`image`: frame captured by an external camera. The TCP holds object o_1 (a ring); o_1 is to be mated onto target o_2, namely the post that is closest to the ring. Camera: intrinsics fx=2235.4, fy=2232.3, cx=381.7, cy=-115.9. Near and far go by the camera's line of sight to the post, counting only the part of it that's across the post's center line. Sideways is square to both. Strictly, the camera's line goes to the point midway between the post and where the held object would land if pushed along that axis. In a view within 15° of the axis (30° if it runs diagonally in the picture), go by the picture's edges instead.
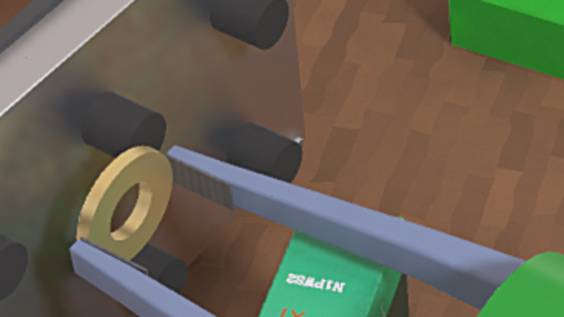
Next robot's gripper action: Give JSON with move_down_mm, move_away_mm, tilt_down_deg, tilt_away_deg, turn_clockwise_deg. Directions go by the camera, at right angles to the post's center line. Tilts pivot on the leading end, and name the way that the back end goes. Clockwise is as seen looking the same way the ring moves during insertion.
{"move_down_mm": -18.9, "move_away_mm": 2.3, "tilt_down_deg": -3, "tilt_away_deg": -2, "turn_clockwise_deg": 0}
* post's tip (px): [147, 140]
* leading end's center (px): [119, 204]
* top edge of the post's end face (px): [160, 113]
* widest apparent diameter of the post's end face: 59 px
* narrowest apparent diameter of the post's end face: 31 px
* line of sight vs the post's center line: 58.6 degrees
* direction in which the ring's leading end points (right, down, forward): [-0.82, -0.36, 0.45]
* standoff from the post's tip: 2.3 mm
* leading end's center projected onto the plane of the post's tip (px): [112, 201]
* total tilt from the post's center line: 3.1 degrees
